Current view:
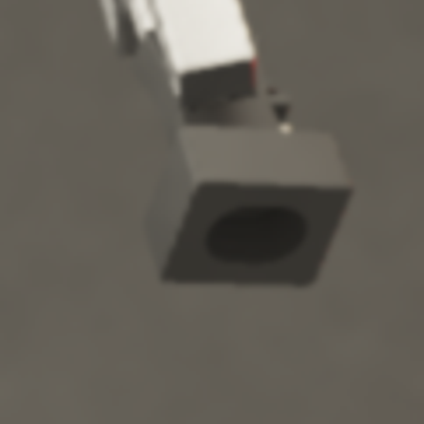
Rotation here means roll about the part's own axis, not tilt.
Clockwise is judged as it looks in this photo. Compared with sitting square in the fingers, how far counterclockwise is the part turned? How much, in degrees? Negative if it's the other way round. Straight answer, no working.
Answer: -21
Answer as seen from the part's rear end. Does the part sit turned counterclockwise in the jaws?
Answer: Yes
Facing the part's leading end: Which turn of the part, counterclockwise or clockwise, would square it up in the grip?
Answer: Counterclockwise
